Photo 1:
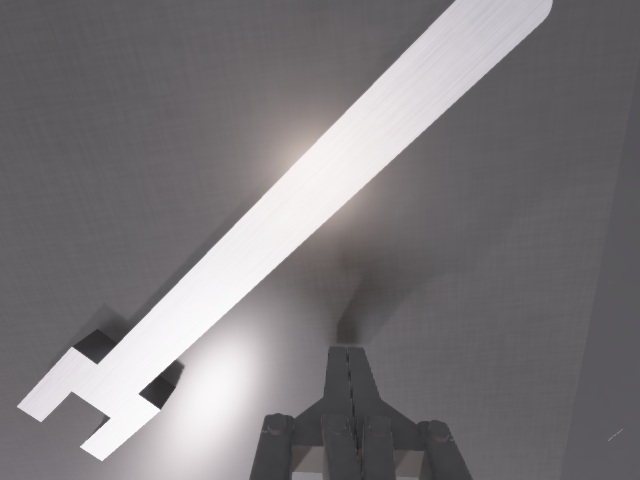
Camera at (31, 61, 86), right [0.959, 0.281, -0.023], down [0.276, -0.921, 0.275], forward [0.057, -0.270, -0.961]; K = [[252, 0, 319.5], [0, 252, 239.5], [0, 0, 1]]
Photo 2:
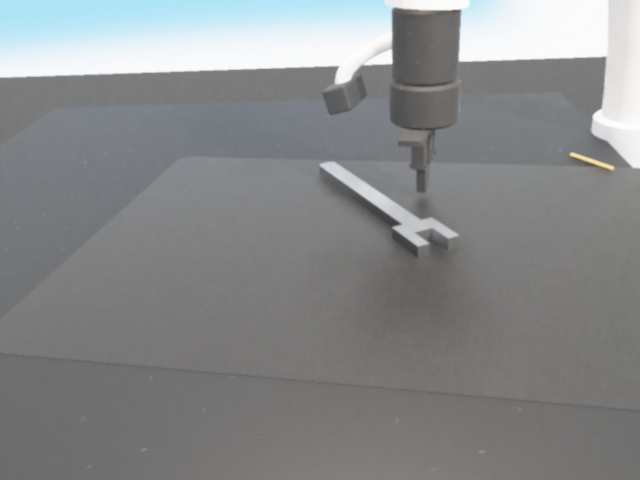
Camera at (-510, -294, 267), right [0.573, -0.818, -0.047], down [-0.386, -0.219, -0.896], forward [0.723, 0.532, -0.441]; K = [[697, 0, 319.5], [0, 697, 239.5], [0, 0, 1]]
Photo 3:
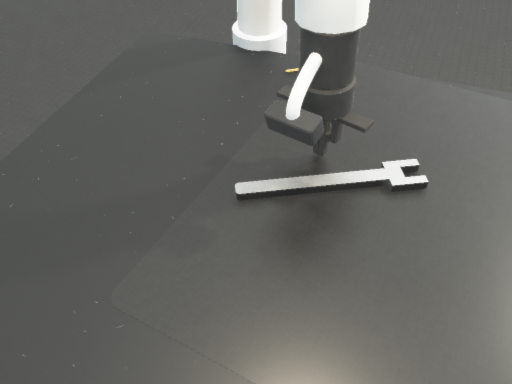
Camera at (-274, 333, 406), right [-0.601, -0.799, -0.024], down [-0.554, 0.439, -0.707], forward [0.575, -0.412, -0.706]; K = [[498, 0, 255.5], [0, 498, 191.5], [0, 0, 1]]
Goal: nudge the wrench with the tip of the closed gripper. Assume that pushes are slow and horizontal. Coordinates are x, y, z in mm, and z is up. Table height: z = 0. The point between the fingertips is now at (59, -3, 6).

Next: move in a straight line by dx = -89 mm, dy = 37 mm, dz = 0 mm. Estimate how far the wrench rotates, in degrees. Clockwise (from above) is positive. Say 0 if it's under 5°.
-27
